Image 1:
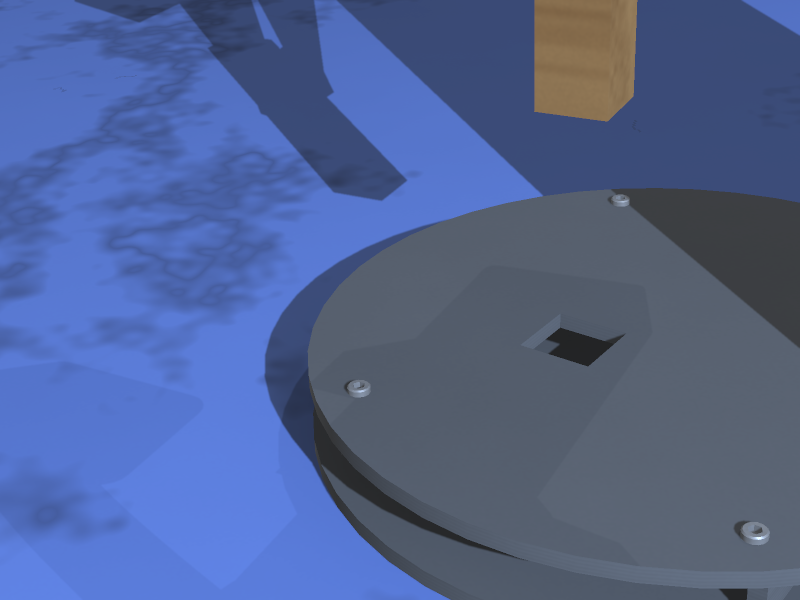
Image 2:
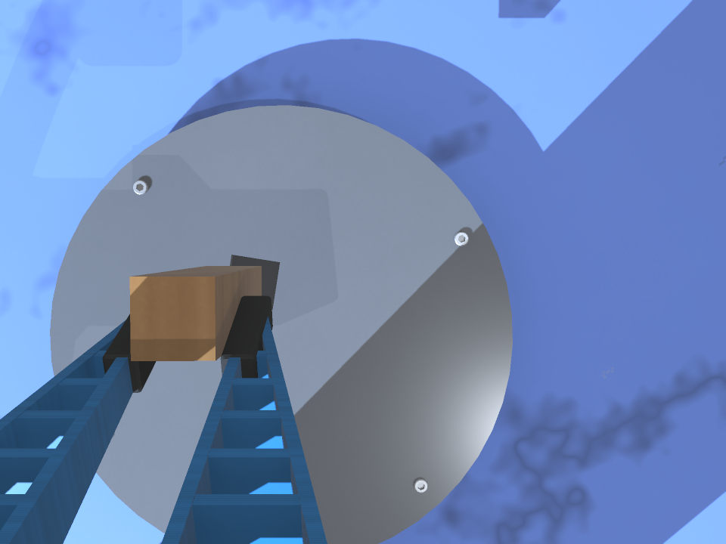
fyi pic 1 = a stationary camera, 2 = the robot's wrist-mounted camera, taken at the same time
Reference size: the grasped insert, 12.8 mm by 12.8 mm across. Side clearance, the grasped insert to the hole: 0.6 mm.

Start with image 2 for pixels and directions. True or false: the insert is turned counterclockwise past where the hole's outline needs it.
True
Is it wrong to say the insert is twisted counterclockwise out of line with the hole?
No
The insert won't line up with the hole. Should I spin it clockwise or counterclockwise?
Spin it 9° clockwise.
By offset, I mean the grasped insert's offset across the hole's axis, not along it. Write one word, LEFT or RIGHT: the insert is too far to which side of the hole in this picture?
RIGHT
